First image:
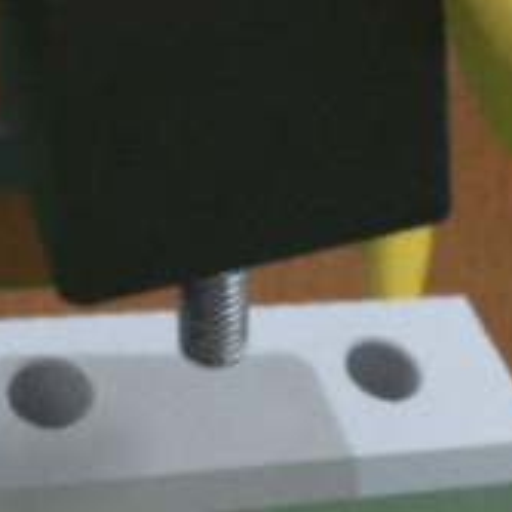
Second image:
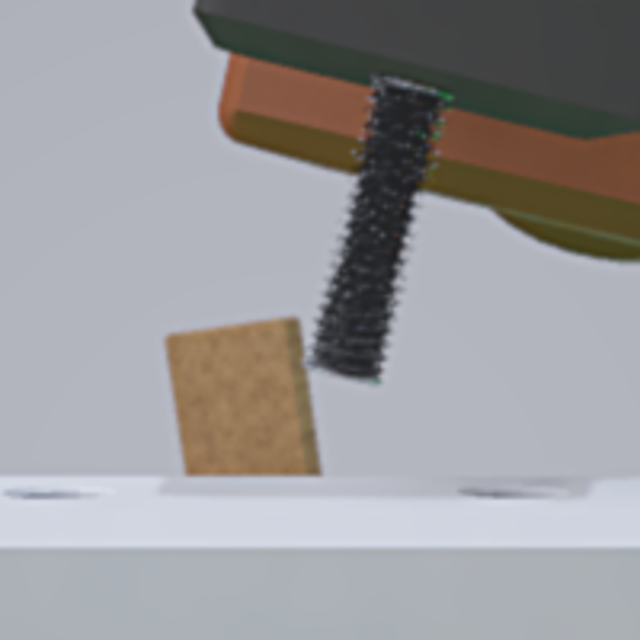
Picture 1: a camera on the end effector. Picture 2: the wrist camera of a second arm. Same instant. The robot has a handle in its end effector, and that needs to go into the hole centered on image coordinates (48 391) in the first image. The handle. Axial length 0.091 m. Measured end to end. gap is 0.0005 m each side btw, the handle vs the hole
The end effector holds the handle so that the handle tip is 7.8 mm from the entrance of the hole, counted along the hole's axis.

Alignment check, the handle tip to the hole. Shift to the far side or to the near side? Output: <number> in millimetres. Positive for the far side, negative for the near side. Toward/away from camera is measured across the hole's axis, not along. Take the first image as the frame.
-1.9

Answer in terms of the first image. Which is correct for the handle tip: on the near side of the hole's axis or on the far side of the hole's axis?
Far side

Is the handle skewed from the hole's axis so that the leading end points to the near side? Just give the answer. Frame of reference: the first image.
No

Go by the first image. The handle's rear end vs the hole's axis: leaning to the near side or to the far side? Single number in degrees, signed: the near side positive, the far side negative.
2

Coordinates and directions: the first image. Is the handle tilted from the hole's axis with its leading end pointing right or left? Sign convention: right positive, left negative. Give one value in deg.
14
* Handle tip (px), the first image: [213, 344]
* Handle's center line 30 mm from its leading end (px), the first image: [204, 30]
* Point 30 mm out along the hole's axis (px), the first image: [119, 95]
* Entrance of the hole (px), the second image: [514, 492]
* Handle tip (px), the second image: [341, 375]
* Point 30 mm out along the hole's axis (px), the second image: [524, 38]
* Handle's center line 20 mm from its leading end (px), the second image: [412, 86]
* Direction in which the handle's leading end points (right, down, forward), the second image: [-0.23, 0.95, 0.22]
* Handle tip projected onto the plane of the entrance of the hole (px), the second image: [340, 485]
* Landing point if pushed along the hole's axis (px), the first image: [192, 414]

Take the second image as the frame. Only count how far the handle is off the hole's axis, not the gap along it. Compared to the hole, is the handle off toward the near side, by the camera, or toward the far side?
Toward the far side, 2.4 mm.

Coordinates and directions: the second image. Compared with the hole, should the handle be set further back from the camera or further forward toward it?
Further forward
